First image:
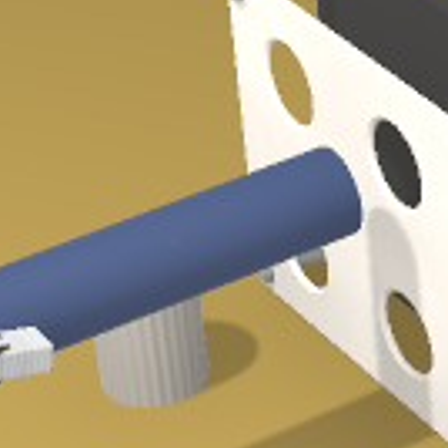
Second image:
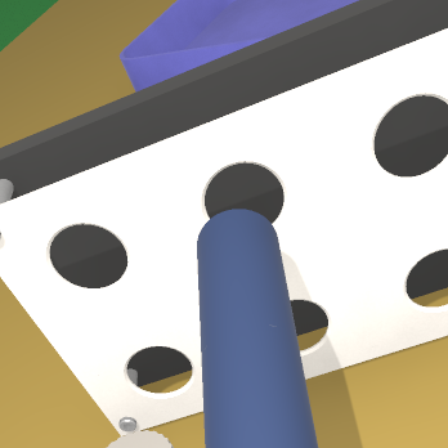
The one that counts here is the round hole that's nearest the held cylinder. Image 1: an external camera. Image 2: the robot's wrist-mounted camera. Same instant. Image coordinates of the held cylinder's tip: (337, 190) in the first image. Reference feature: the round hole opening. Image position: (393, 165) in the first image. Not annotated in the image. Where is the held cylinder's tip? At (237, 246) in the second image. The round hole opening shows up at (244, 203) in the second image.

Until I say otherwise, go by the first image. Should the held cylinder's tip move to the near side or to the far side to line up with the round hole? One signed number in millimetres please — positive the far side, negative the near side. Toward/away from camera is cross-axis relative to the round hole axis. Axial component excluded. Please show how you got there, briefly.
The first image: leading end at (337, 190), round hole at (393, 165)
The second image: leading end at (237, 246), round hole at (244, 203)
Let g be the gap along the axis, d the offset away from the first image's camera, and s the offset downward in the first image
s ≈ 0.7 mm
In the first image it looks 14.5 mm out along the axis: 0.9 g + 0.44 d = 14.5
In the second image it looks -3.4 mm across the axis (right is positive): -0.67 d + 0.74 s = -3.4
Solving: g = 13.3 mm, d = 5.8 mm
Final answer: -5.8
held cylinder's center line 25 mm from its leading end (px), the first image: (245, 225)
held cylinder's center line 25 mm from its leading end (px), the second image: (244, 302)
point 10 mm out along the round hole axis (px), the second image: (247, 222)
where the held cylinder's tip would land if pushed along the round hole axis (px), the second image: (234, 220)
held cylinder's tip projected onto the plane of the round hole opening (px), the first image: (384, 172)
